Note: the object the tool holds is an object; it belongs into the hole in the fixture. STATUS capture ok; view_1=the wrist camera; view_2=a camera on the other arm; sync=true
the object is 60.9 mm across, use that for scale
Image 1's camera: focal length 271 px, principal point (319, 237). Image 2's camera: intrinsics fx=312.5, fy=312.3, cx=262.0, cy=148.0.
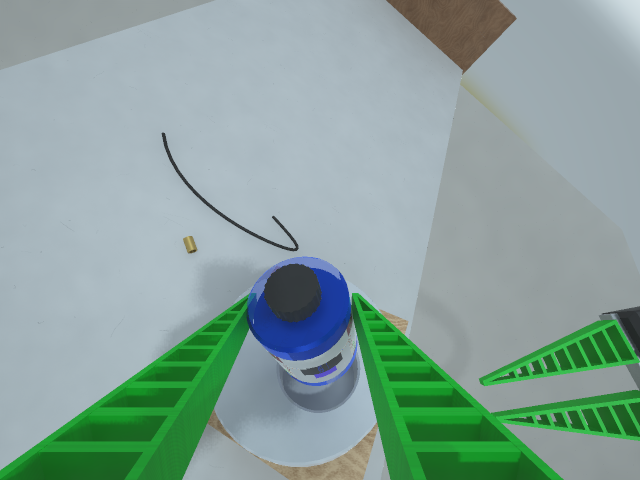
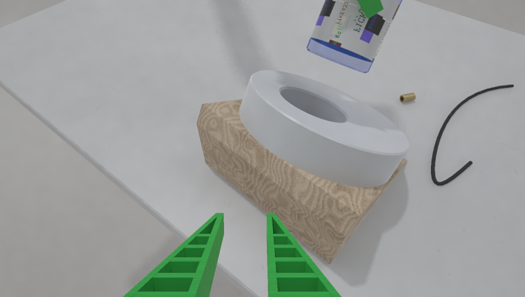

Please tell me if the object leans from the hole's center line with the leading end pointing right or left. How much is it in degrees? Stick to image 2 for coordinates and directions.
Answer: right, 2 degrees
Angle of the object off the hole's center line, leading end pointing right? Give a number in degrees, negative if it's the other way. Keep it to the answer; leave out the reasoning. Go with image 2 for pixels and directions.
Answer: 2
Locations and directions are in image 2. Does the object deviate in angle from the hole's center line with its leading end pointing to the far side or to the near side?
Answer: near side
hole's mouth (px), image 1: (318, 363)
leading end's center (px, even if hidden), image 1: (318, 343)
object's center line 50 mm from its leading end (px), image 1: (304, 315)
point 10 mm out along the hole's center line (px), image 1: (318, 360)
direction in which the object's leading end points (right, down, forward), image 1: [0.17, 0.65, 0.74]
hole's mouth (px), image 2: (314, 103)
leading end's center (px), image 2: (336, 61)
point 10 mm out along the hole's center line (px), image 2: (318, 94)
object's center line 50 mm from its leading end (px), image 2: (360, 6)
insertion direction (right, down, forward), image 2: [-0.34, 0.82, 0.45]
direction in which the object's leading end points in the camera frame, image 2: [-0.35, 0.89, 0.29]
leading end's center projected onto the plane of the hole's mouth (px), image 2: (316, 104)
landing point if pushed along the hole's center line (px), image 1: (318, 361)
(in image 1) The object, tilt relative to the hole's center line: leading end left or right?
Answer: right
